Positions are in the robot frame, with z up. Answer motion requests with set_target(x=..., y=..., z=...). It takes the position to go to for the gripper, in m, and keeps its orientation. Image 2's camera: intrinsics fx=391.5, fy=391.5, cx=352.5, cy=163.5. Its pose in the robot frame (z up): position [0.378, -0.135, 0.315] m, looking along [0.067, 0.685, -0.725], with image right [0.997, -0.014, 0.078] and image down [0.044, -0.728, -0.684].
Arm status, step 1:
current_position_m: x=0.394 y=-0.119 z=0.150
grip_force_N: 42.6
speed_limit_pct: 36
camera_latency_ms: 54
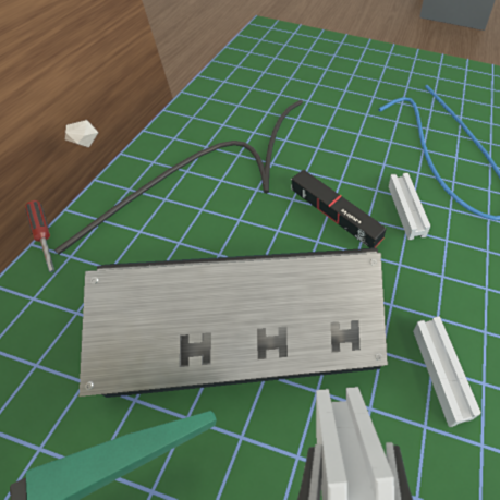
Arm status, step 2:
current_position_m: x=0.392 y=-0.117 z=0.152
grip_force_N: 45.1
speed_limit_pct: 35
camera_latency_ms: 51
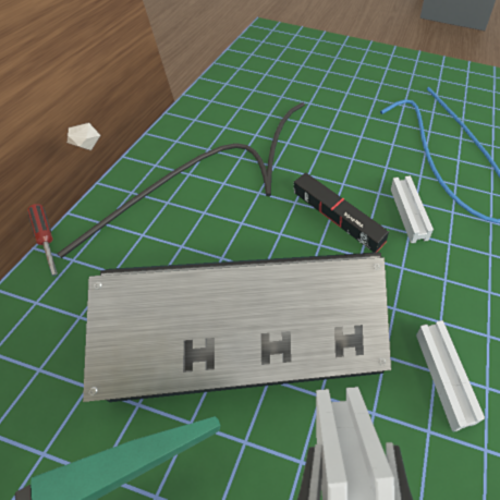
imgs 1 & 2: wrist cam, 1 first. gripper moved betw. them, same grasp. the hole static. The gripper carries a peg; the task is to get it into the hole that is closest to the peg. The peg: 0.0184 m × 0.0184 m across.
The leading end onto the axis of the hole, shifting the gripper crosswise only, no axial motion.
set_target(x=0.407, y=-0.111, z=0.155)
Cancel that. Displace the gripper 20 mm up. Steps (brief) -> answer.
Now at x=0.392 y=-0.117 z=0.152
Move by x=0.000 y=0.000 z=0.020
x: 0.392 + 0.000 = 0.392
y: -0.117 + 0.000 = -0.117
z: 0.152 + 0.020 = 0.172
Answer: set_target(x=0.392, y=-0.117, z=0.172)
